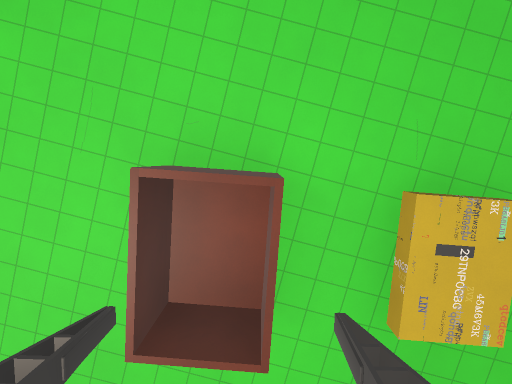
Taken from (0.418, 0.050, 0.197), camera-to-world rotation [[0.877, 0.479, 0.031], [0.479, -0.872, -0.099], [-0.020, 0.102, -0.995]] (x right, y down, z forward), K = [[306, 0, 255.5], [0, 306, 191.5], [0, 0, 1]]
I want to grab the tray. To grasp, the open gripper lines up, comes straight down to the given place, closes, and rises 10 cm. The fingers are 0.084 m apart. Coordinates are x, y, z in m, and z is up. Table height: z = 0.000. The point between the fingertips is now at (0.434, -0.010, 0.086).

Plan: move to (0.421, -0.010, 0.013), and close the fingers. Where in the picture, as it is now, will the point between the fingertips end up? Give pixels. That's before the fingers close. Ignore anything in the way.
(219, 249)

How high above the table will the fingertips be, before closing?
0.013 m

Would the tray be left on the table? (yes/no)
no
